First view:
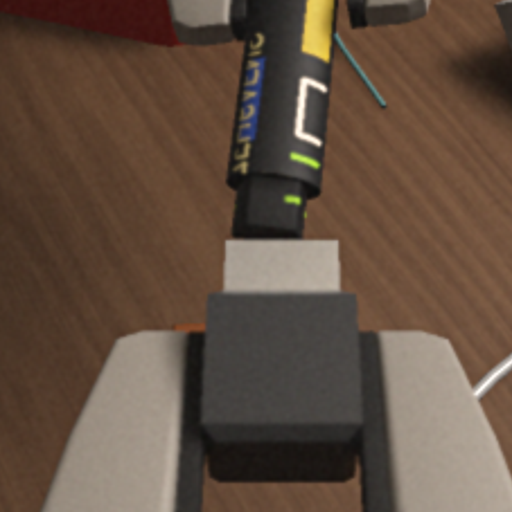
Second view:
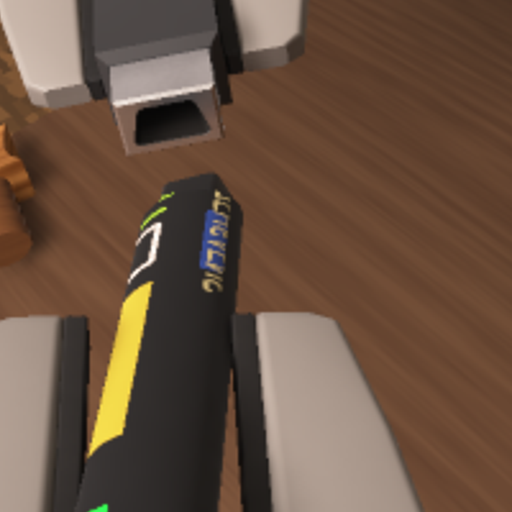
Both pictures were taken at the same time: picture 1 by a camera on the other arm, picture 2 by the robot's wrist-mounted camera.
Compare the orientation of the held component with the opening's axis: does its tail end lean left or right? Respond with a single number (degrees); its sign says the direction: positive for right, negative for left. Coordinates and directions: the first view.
5.4

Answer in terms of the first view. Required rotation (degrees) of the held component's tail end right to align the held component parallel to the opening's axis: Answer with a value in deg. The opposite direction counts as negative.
-5.4
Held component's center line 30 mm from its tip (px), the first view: (292, 21)
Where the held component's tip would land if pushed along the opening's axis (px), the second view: (190, 151)
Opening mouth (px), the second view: (169, 122)
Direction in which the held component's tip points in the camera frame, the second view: [0.12, -0.57, 0.81]
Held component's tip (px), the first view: (268, 234)
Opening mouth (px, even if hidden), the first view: (281, 261)
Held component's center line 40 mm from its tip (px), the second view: (160, 420)

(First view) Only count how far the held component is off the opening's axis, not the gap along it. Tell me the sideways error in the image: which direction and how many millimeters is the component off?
Left, 1.5 mm

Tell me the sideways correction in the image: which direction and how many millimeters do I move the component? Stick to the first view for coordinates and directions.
Right, 1.5 mm

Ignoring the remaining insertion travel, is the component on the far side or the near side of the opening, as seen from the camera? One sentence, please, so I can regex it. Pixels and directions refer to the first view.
It is on the far side.

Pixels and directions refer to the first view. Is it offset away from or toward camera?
Away

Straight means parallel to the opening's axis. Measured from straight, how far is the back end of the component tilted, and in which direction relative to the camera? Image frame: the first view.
16.2°, toward the camera

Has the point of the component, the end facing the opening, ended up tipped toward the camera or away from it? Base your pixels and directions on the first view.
Away from it
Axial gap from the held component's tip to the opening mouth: 7.7 mm
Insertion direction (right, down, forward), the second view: [-0.04, -0.76, 0.64]

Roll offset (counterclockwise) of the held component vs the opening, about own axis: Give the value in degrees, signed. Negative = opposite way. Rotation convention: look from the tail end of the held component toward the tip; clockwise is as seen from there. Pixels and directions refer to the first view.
7.0

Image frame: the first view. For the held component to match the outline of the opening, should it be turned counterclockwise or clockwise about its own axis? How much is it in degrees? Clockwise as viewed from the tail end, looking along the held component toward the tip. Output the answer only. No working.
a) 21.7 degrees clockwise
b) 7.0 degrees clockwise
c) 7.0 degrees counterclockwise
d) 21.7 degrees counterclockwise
b
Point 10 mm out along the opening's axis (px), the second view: (175, 180)
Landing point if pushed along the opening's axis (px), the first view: (267, 288)
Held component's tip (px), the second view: (195, 195)

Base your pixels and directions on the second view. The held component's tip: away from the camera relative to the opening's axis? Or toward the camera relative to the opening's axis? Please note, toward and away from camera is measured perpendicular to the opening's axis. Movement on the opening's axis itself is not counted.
Away
